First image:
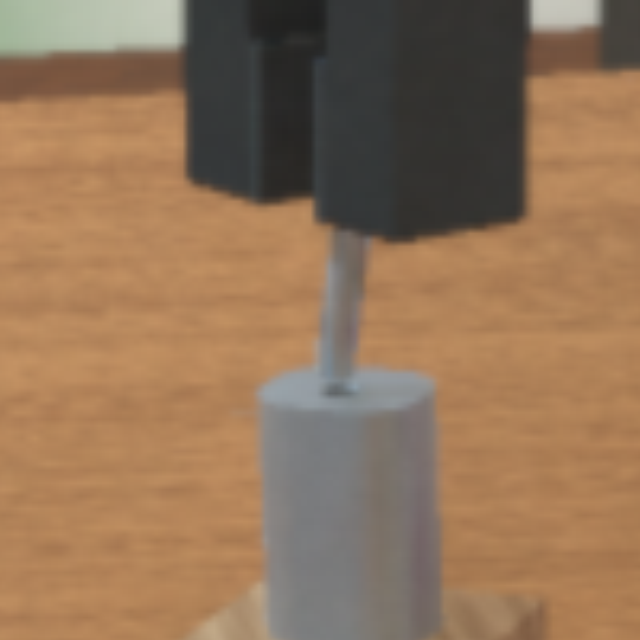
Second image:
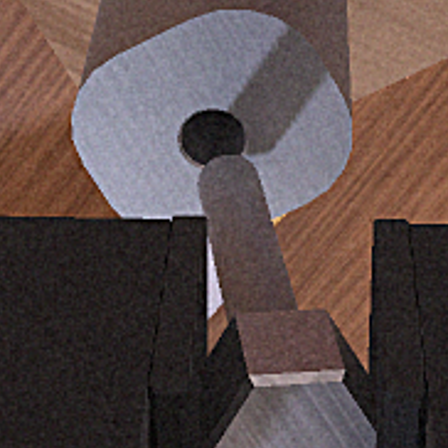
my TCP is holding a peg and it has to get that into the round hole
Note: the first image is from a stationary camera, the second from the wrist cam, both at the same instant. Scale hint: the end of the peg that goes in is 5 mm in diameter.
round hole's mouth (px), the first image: (342, 390)
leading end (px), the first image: (334, 374)
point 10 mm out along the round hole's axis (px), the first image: (339, 315)
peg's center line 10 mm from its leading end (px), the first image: (342, 301)
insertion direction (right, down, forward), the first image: [0.05, 0.96, 0.26]
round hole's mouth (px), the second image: (213, 140)
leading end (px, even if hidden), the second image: (228, 180)
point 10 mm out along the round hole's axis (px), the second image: (207, 202)
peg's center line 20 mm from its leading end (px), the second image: (259, 303)
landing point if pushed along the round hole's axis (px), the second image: (229, 163)
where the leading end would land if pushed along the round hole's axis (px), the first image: (334, 395)
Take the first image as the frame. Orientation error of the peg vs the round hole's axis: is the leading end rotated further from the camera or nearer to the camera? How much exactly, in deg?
further, 5 degrees
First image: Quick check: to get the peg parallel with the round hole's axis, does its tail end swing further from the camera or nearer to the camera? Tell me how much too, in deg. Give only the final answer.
further, 5 degrees
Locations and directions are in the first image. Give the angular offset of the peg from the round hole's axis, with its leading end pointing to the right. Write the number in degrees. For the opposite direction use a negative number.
-8
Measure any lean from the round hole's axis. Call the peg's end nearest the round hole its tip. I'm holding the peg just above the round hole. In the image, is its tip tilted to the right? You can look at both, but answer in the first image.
No
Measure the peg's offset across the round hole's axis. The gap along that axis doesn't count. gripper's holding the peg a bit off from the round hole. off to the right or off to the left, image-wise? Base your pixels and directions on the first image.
to the left
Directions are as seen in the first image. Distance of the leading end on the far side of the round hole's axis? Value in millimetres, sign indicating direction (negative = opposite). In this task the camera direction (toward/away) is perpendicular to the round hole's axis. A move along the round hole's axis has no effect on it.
-2.4
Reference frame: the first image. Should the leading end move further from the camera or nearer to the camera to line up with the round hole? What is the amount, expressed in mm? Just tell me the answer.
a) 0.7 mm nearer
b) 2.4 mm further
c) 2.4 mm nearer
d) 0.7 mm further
b
